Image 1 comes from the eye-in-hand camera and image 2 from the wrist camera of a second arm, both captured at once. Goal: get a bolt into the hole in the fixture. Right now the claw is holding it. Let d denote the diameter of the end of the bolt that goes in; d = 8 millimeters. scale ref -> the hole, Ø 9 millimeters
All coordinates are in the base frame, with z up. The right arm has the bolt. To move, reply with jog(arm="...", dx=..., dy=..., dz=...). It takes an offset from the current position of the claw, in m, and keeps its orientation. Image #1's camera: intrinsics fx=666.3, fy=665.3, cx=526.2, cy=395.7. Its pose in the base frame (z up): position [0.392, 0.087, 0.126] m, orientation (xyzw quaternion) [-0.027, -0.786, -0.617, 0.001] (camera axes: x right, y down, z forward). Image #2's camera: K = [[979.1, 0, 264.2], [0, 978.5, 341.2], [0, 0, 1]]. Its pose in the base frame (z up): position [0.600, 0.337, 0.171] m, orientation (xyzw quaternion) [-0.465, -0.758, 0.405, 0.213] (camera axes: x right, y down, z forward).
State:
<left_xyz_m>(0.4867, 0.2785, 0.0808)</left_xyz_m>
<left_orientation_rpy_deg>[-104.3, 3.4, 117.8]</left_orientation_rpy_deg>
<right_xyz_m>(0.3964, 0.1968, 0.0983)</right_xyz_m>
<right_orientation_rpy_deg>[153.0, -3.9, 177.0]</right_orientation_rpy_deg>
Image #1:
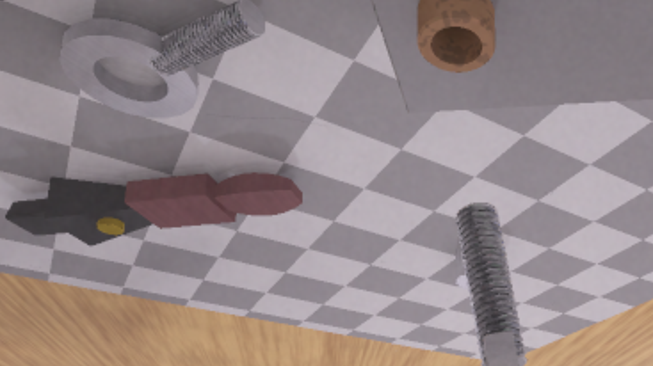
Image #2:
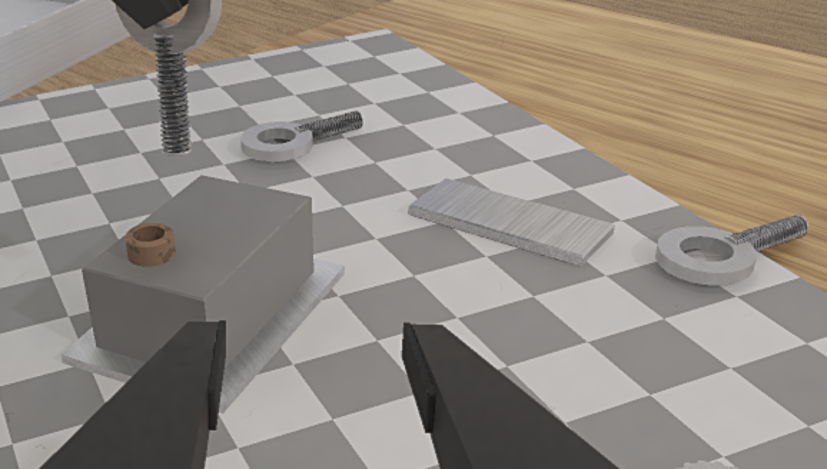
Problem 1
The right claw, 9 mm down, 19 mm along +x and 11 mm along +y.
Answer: jog(arm="right", dx=0.0190, dy=0.0110, dz=-0.0090)

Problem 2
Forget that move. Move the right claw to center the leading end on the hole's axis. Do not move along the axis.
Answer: jog(arm="right", dx=0.0018, dy=-0.0115, dz=0.0000)

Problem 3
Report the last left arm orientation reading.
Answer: [-104.3, 3.4, 117.8]
